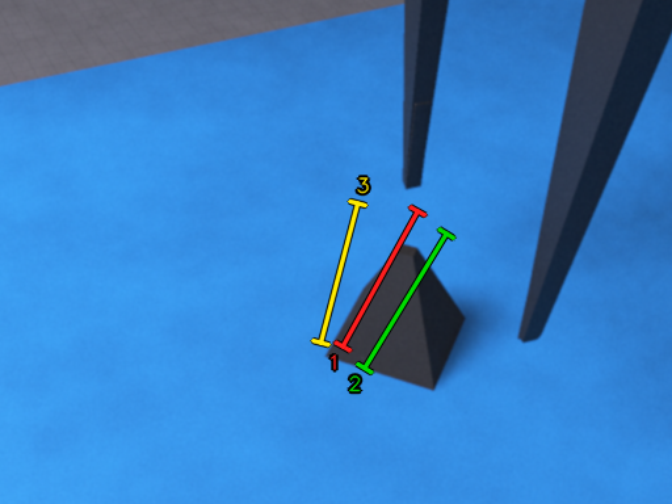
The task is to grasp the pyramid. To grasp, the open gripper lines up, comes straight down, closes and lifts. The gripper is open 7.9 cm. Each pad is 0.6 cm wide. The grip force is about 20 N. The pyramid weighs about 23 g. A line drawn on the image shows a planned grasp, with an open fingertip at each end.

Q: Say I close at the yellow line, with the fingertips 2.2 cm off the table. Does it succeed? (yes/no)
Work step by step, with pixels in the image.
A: Open fingertips: [320, 342] and [357, 203]
Way in: clear.
Between the pads: nothing. They close 0.8 cm to the side of it.
Answer: no
